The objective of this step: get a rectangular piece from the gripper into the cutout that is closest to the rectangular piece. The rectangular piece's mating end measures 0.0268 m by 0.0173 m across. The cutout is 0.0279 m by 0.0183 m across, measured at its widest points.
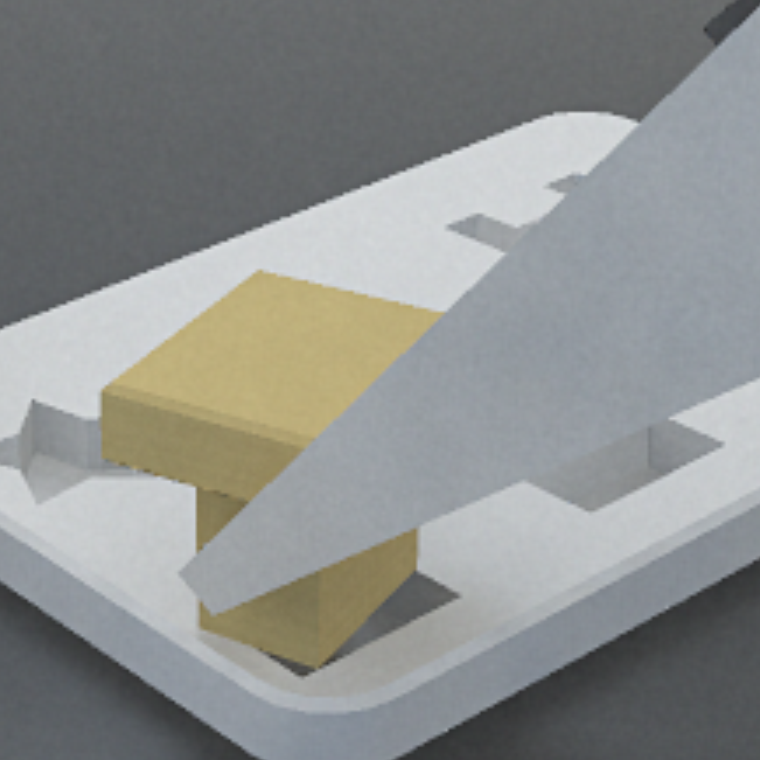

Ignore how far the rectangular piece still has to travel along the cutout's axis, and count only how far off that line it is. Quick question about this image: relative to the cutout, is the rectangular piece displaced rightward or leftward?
It's displaced leftward.

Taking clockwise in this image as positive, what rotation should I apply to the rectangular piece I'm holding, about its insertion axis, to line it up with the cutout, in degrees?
+18°

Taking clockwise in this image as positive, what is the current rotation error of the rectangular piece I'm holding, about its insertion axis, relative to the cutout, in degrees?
-18°

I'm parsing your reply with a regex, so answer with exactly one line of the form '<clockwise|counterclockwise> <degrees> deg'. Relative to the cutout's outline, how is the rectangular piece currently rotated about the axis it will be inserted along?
counterclockwise 18 deg

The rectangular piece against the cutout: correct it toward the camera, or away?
toward the camera
